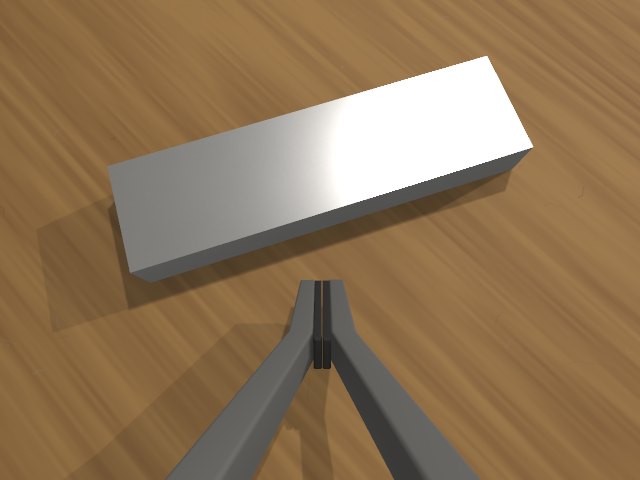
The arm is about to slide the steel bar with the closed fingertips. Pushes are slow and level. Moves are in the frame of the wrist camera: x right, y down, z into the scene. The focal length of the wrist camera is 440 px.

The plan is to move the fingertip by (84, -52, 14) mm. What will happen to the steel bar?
It slides along with almost no turn.
